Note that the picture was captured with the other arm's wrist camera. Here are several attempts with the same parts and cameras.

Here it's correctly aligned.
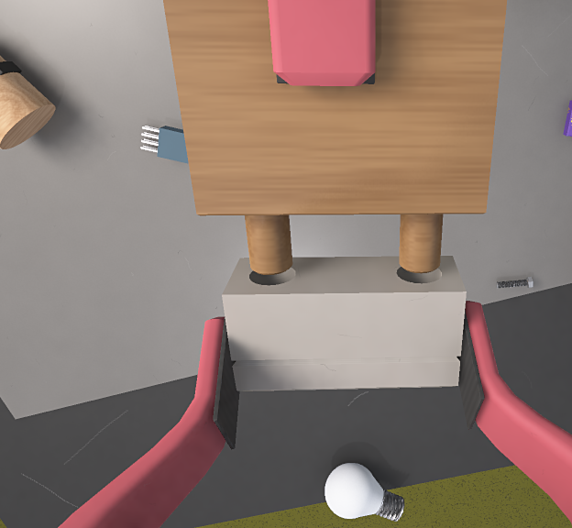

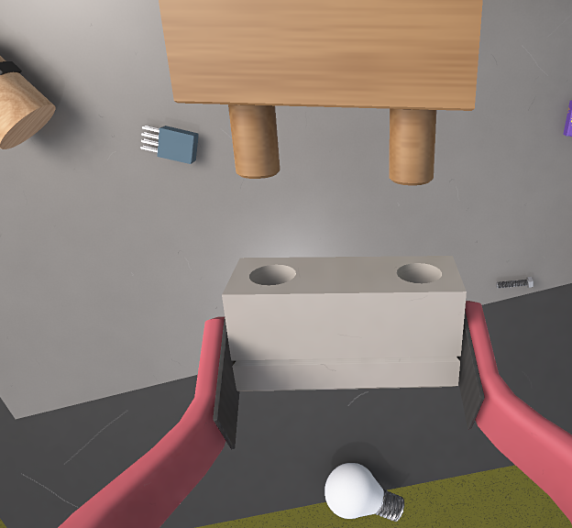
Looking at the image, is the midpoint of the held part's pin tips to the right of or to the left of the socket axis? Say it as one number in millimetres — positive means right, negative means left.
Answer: -2.0
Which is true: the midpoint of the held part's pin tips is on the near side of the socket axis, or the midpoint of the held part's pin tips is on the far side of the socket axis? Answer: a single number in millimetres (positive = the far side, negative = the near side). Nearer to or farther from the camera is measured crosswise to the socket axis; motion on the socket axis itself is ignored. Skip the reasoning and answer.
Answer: 2.4
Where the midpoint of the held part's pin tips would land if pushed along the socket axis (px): (336, 268)

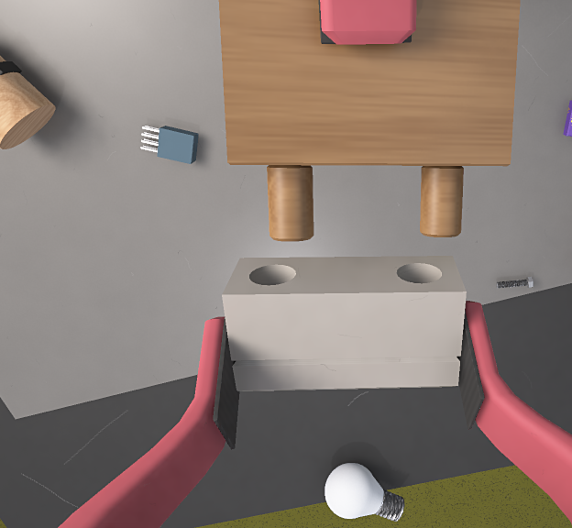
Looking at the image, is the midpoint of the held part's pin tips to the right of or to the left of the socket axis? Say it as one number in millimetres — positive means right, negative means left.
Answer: 4.5
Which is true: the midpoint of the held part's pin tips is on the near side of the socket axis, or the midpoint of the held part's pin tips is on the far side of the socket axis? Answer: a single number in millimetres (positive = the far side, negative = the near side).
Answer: 0.1
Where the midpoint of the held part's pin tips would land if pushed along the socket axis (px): (368, 273)

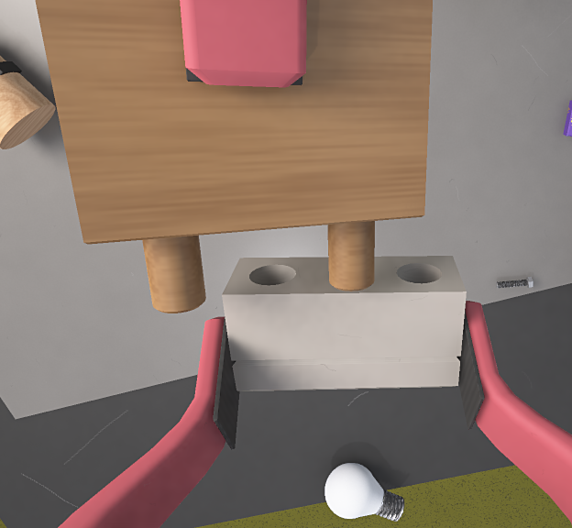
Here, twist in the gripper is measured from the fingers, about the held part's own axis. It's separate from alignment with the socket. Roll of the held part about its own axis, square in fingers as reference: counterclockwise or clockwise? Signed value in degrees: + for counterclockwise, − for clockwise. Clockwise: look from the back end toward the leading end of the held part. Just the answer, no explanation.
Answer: 0
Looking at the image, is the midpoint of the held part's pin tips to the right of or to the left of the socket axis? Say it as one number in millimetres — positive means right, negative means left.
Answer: -14.5
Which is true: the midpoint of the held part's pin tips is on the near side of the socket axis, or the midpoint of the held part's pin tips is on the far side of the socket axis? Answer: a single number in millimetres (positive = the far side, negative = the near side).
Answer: -12.2
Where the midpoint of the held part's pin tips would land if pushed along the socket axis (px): (271, 308)

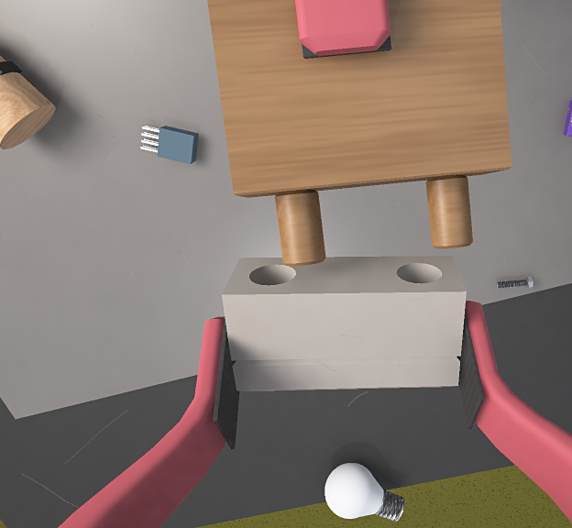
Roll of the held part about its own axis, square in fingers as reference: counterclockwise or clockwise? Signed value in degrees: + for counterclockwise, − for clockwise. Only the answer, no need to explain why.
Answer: 6
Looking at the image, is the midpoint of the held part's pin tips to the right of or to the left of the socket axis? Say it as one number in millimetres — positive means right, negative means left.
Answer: 6.8
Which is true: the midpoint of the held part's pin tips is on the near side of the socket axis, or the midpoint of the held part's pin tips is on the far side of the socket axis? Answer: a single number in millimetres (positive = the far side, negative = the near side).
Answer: -0.7
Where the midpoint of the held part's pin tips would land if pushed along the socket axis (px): (379, 274)

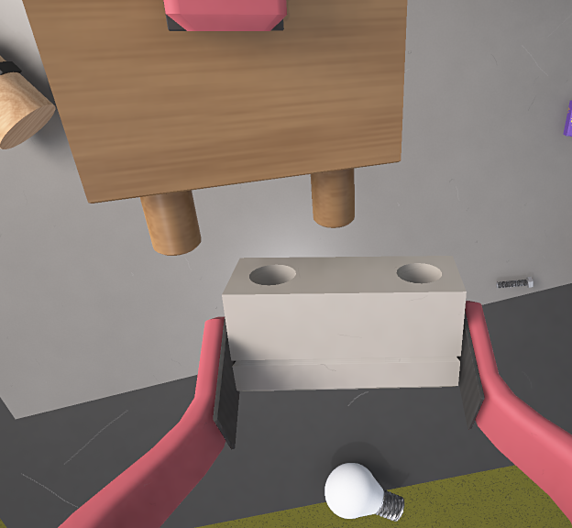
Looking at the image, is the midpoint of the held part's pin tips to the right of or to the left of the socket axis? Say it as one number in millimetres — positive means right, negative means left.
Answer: -16.5
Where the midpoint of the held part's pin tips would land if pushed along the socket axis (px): (264, 276)

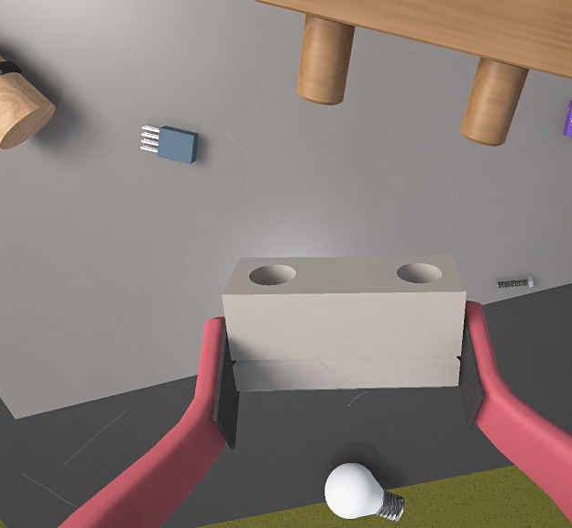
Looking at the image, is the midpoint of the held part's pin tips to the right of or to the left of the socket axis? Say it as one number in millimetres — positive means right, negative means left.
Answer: 10.4
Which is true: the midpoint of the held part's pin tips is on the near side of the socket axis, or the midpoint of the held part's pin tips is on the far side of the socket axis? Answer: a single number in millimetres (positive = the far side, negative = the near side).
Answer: 0.1
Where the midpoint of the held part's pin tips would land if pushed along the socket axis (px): (397, 273)

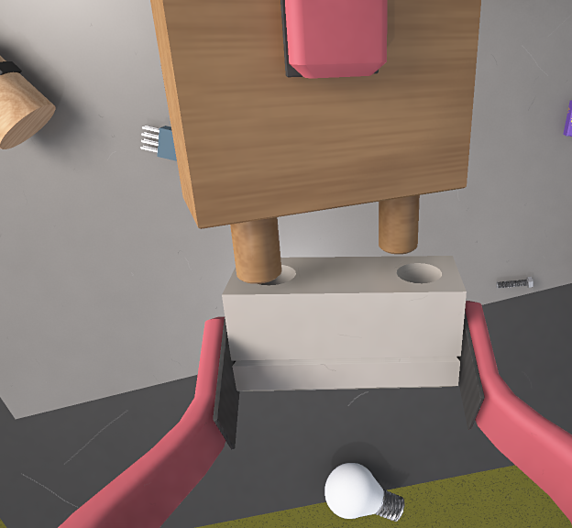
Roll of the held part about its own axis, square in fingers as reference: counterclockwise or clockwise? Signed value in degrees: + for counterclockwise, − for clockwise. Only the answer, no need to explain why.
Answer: 0
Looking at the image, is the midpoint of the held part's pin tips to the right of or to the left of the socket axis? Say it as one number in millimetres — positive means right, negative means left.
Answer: -2.7
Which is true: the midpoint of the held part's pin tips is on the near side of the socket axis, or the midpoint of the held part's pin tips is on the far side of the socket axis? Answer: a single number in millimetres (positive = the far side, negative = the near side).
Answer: 0.4
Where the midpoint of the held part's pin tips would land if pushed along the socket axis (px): (333, 273)
